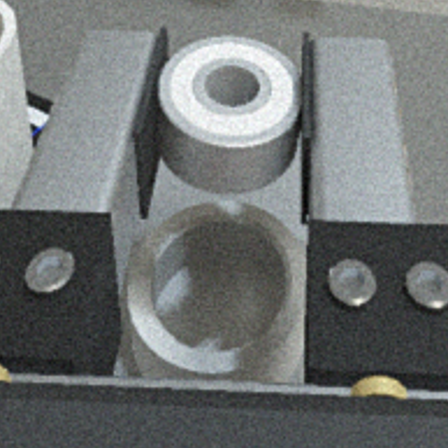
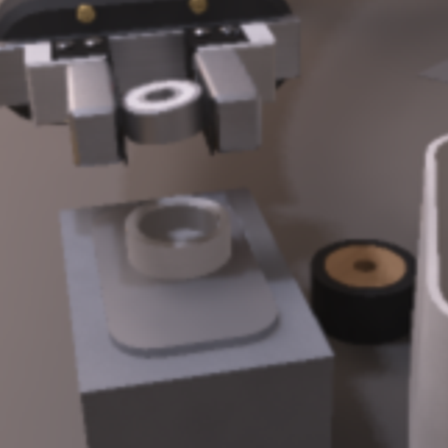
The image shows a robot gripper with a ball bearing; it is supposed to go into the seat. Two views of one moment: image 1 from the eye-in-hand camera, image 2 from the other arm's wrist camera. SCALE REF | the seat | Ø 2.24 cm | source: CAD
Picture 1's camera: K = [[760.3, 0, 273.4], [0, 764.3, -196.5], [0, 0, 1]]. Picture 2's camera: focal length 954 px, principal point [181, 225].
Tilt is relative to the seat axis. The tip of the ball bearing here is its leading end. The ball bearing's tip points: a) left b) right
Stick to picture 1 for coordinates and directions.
a
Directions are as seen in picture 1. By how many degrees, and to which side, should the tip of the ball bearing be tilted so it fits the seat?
5° to the right
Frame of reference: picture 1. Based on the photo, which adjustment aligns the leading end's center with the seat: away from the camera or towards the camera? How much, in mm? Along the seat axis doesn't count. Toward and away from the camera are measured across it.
Towards, 1 mm
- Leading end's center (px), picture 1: [227, 132]
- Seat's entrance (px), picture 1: [218, 277]
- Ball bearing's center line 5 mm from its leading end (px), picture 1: [229, 107]
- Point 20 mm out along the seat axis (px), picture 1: [216, 186]
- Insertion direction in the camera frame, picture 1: [-0.01, 0.93, 0.37]
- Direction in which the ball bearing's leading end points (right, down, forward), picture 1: [-0.10, 0.91, 0.39]
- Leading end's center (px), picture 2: [165, 127]
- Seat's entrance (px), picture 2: [177, 220]
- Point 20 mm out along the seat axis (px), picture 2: [173, 156]
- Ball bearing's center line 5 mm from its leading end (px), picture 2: [163, 110]
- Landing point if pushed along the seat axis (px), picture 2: [172, 224]
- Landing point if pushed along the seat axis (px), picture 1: [229, 268]
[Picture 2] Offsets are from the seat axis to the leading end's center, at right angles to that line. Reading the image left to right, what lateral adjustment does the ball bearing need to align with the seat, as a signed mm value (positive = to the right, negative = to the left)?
+2 mm
